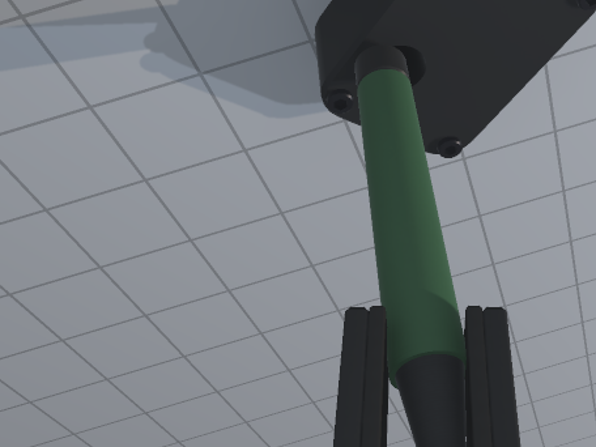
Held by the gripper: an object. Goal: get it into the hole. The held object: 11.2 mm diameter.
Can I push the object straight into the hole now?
Not yet. Swing the object's tail end 2 deg to the right, pivoting on its leading end. Move the object 3.5 mm to the right and 4.0 mm away from the viewer. Then guide it straight in.
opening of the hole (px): (397, 68)
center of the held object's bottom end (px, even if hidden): (380, 62)
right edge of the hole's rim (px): (425, 62)
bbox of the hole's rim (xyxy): [369, 45, 426, 91]
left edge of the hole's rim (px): (369, 75)
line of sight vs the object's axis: 38 deg
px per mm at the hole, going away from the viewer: 3.5
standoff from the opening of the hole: 1.5 mm
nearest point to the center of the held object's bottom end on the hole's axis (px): (398, 73)
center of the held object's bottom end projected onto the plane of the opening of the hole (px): (379, 58)
